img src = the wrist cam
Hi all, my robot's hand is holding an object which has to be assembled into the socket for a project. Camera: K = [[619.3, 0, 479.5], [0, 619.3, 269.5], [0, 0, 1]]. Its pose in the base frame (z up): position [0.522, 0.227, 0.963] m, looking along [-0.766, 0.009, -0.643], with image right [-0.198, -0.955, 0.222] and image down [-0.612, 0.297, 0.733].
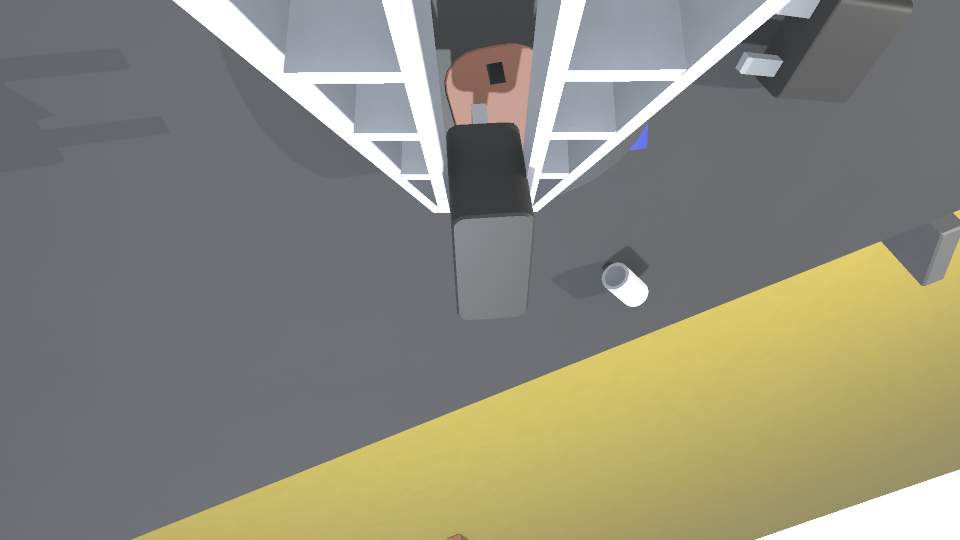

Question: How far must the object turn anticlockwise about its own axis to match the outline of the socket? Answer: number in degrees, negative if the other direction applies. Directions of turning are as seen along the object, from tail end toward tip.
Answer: +11
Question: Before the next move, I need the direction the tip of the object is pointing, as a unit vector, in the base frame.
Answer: [0.01, -0.16, -0.99]
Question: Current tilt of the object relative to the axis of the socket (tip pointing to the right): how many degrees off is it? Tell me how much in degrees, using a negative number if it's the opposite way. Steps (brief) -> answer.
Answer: Tip at (479, 143)
30 mm back along its center line: (487, 220)
If it were straight, that would be at (478, 220)
The difference has a component of 8.4 px to the right
At about 3.9 px/mm, that's 8.4 / 3.9 = 2.2 mm
Its tail end leans asin(2.2 / 30) = 4° that way, so its tip points to the left
Answer: -4
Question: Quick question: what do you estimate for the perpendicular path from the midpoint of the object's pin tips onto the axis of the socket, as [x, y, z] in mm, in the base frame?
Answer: [-0.9, -6.9, 1.6]
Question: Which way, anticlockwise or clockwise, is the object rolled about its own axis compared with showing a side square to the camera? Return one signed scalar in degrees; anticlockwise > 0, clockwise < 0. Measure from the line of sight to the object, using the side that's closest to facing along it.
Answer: -4
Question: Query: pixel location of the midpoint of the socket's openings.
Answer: (502, 104)
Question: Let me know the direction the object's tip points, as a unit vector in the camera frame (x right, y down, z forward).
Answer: [-0.07, -0.78, 0.62]
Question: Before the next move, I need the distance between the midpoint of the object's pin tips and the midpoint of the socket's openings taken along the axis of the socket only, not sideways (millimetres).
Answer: 17.7
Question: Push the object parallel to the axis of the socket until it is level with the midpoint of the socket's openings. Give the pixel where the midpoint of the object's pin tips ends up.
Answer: (479, 105)
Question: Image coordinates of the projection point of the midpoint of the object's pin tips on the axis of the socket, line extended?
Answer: (503, 142)
